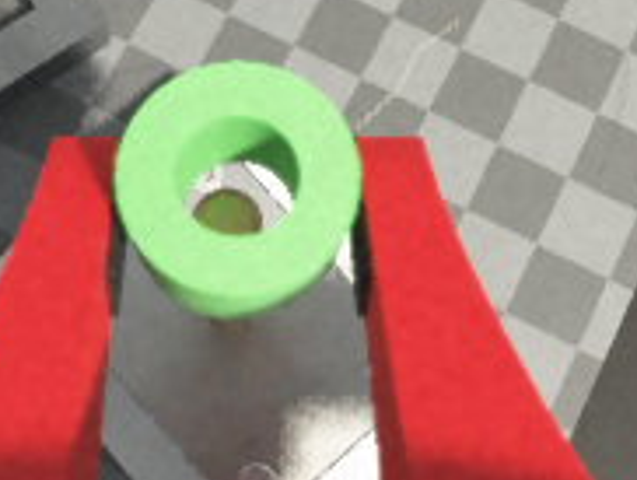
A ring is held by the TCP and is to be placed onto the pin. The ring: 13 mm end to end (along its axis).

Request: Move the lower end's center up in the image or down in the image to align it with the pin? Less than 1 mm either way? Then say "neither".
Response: neither
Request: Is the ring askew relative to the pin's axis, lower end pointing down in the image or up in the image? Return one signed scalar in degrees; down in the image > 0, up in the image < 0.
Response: 0.0
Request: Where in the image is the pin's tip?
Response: [226, 219]
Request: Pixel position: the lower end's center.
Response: [238, 215]
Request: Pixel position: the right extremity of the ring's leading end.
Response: [344, 215]
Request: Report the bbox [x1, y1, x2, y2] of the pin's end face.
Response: [200, 195, 252, 244]
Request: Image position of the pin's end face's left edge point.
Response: [200, 219]
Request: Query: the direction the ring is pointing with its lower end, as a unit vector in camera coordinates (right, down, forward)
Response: [0.00, 0.24, 0.97]
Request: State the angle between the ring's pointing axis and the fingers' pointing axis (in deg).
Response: 57.7 degrees
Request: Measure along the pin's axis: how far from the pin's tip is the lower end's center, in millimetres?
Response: Unclear from nearly end-on: probably 0 to 5 mm. A side view would settle it.
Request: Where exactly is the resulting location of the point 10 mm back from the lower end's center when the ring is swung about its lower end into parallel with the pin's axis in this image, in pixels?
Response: [238, 185]
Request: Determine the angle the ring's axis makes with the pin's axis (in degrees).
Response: 0.1 degrees
